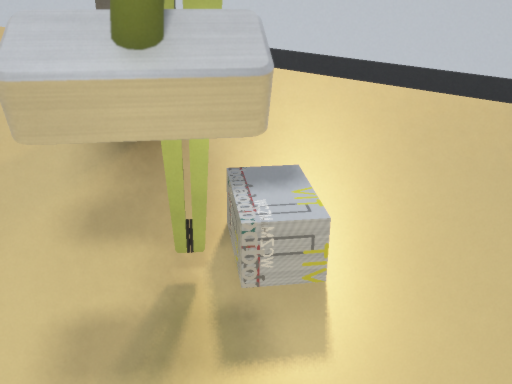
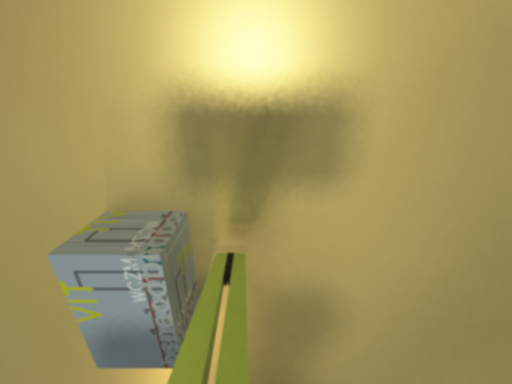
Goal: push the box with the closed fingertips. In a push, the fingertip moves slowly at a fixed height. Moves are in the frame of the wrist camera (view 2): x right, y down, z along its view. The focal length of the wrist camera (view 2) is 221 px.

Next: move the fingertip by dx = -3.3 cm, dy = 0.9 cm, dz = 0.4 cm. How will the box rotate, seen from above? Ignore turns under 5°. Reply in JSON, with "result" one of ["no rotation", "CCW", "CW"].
{"result": "no rotation"}
